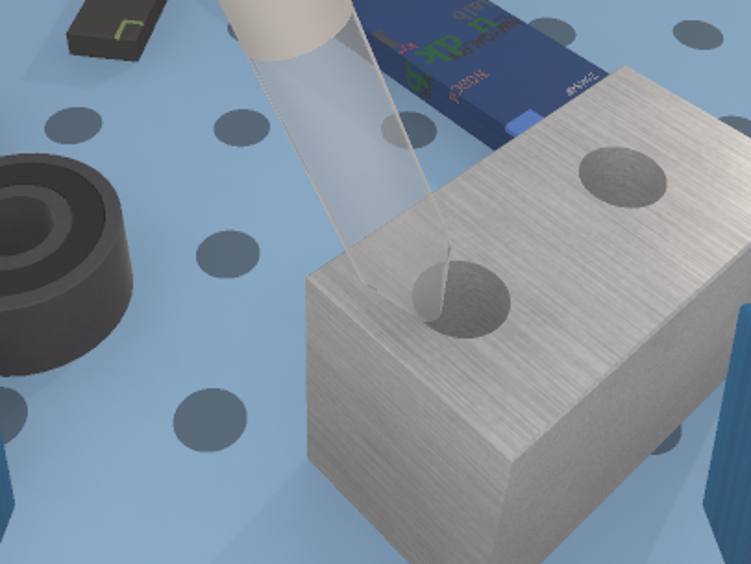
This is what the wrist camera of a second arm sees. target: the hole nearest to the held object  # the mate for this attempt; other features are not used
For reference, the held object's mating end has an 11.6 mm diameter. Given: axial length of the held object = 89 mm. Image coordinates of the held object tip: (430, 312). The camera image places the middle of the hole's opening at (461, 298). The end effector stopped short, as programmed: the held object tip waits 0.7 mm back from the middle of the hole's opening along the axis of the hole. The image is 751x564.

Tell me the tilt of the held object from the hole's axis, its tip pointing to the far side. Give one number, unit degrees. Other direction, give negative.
-0.8

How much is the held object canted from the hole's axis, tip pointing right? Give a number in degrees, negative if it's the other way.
21.7

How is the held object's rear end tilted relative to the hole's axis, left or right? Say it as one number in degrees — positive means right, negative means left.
-21.7

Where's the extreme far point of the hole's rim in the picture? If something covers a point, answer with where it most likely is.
(465, 261)

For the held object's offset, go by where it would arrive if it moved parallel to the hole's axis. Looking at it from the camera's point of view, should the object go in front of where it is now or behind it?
behind

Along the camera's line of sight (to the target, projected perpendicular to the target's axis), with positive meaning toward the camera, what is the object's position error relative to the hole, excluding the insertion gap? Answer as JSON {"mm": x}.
{"mm": 3}

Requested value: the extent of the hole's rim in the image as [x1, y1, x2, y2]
[412, 260, 510, 338]

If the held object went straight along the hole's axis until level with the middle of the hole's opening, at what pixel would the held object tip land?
(430, 316)

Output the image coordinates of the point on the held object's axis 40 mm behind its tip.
(311, 55)

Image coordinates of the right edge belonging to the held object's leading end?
(441, 311)

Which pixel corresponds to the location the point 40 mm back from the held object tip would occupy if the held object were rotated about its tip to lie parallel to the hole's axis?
(459, 53)
